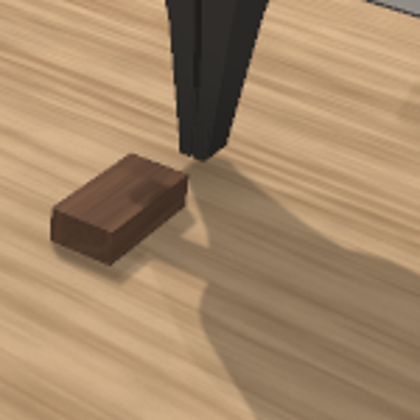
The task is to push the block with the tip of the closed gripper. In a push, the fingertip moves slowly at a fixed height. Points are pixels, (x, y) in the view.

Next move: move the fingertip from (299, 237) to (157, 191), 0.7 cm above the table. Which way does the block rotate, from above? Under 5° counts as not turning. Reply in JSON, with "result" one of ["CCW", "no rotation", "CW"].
{"result": "CCW"}
